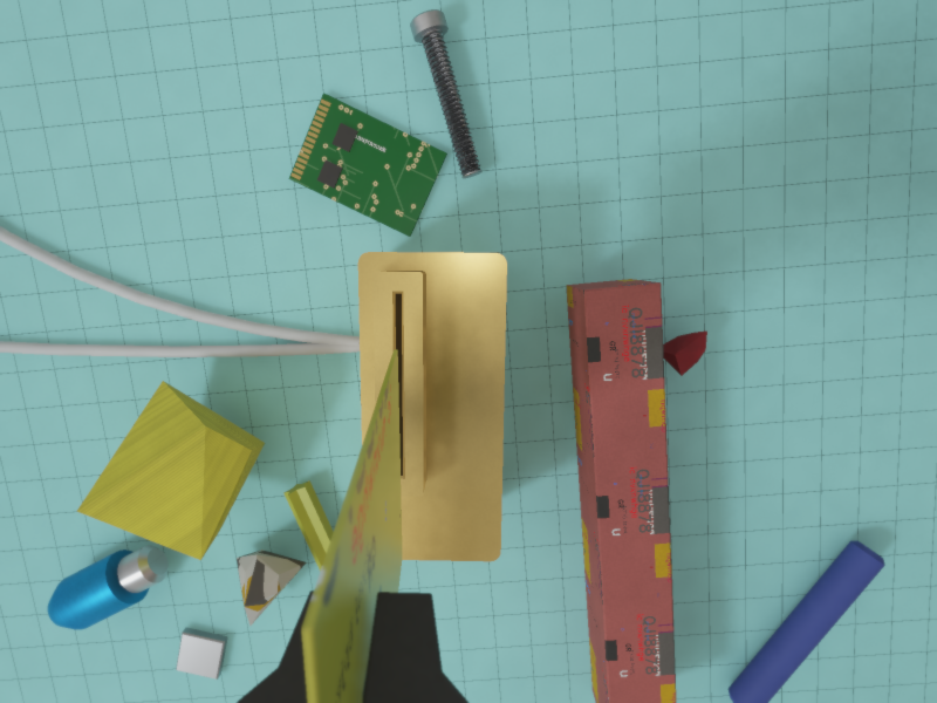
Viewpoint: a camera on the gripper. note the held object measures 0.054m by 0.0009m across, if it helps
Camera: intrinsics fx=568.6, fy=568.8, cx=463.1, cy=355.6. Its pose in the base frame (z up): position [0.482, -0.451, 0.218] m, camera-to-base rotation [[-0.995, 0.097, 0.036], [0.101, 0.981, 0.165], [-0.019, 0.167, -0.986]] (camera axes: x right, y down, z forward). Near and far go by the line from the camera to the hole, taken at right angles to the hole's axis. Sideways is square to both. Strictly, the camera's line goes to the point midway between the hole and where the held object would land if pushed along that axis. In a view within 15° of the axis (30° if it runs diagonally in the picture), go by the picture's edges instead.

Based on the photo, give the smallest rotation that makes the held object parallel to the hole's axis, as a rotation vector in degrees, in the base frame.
[7, 2, 0]
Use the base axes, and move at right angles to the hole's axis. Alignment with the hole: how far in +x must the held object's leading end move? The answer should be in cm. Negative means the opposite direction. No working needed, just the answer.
0.30
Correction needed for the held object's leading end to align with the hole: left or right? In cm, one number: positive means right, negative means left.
-0.79
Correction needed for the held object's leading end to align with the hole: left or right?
Left
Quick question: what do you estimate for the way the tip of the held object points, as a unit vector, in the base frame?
[0.04, -0.11, -0.99]
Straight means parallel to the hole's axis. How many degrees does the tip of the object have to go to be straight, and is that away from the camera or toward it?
4.4°, away from the camera
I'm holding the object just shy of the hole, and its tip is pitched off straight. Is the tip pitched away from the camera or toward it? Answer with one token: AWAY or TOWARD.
TOWARD
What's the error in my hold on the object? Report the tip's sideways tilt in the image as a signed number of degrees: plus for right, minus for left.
-5.3°
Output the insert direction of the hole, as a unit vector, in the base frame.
[0.00, 0.00, -1.00]
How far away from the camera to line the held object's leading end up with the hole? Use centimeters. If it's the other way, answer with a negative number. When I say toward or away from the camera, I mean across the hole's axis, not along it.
-0.71
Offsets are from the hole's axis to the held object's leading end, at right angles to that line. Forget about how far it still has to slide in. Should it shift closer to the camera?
Yes
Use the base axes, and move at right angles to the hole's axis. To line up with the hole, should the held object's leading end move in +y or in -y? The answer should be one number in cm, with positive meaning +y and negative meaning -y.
-1.02
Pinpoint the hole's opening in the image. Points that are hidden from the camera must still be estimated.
(399, 387)
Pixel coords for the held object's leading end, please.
(398, 458)
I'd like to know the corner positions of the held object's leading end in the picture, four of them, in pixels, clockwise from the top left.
(393, 355), (397, 355), (402, 551), (398, 551)
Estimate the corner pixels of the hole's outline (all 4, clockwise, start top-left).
(394, 295), (401, 295), (402, 474), (396, 474)
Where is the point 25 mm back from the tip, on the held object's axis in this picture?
(388, 515)
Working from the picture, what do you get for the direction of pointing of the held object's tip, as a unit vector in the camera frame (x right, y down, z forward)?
[-0.03, -0.27, 0.96]
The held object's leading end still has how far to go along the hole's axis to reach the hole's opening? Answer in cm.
Can't tell exactly when looking along the axis: about 2.90 to 4.70 cm. A look from the side would help.
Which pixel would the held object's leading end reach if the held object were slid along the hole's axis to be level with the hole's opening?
(413, 420)
